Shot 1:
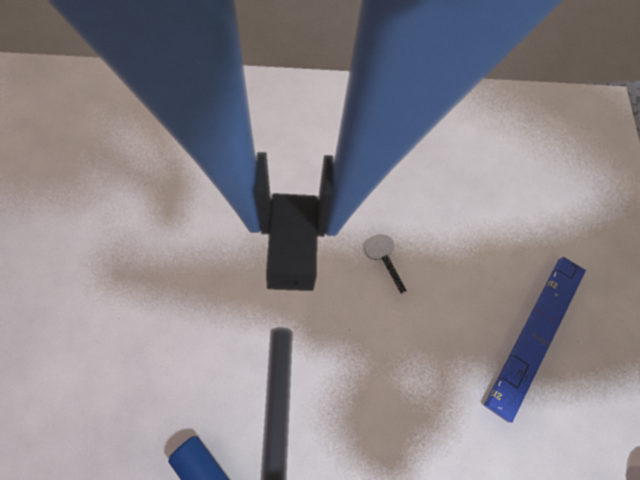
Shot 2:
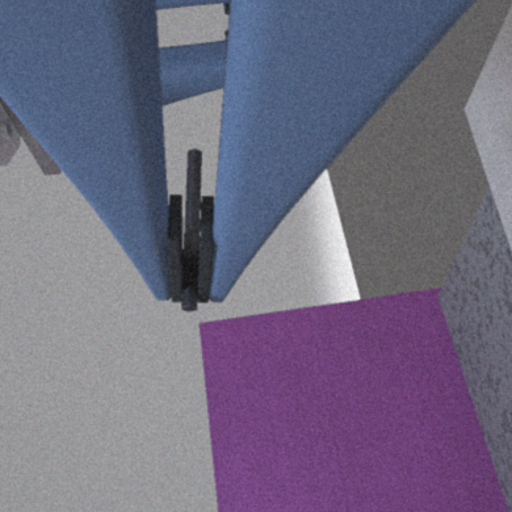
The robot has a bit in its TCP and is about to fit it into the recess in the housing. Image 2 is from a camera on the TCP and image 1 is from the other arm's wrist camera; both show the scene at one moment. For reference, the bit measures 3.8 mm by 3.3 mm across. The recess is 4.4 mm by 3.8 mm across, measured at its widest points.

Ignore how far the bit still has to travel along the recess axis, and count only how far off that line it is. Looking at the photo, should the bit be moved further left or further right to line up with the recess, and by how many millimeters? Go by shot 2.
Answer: Further right, 36 mm
